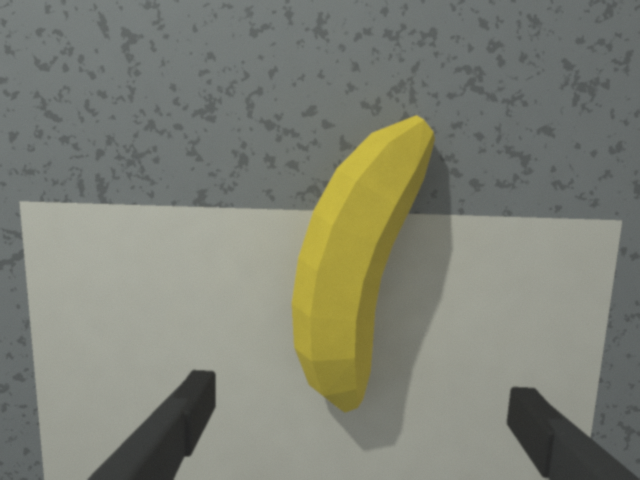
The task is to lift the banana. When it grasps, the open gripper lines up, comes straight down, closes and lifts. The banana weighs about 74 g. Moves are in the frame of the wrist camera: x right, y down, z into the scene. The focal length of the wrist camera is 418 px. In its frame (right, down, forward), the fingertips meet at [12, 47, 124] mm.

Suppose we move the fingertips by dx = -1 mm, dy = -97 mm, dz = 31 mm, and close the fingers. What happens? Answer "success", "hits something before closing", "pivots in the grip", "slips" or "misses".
misses

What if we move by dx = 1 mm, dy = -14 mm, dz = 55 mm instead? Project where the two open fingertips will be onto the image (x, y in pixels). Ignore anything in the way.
[250, 311] and [452, 320]
